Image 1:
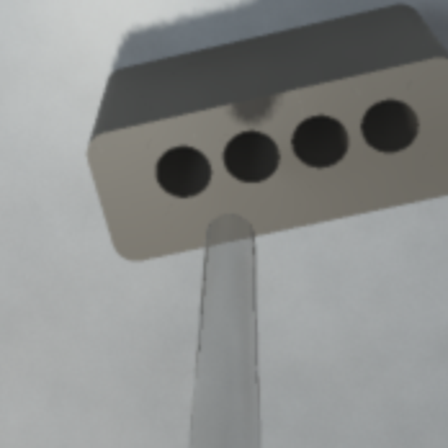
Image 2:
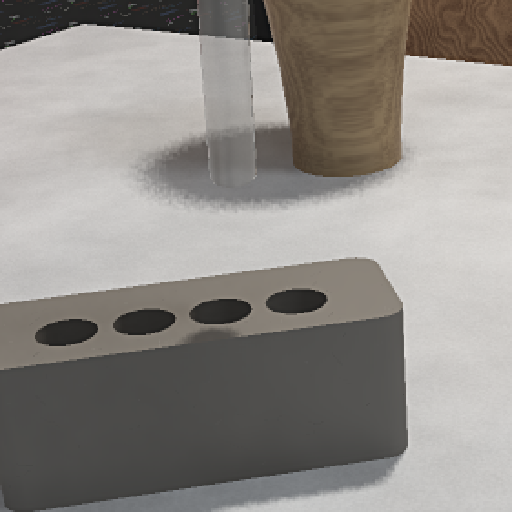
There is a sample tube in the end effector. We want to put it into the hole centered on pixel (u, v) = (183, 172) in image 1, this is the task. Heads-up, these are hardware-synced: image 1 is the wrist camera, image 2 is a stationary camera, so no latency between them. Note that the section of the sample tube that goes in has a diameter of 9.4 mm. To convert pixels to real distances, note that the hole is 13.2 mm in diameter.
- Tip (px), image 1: (230, 234)
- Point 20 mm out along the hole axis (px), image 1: (180, 229)
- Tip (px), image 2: (233, 178)
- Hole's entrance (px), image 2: (296, 301)
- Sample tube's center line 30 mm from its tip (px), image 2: (224, 28)
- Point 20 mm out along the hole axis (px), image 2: (289, 211)
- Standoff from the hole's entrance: 29.6 mm
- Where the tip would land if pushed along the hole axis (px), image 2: (246, 314)
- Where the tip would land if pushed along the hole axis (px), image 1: (226, 148)

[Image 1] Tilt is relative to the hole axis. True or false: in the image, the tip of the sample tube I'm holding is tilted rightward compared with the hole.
True

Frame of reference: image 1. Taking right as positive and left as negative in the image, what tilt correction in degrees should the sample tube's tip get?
-2.7°

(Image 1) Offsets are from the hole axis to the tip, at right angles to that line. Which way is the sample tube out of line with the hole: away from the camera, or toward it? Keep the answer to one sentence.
It is out of line toward the camera.

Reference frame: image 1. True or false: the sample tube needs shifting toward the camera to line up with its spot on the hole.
False

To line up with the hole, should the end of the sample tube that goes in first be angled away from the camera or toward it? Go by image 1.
toward

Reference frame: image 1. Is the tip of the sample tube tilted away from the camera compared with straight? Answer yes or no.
yes
